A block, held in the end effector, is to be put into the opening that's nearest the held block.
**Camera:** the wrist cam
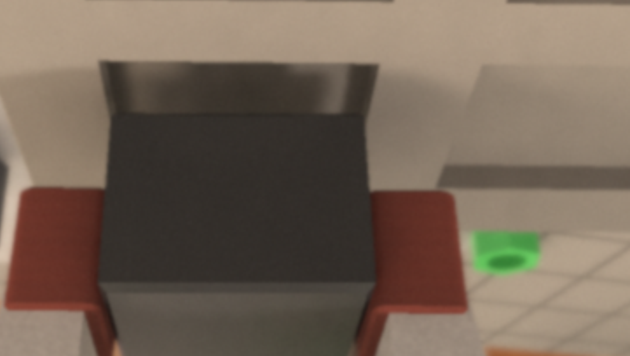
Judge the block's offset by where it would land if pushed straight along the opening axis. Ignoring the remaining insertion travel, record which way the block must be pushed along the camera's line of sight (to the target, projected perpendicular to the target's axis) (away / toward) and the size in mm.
Away, 2.1 mm
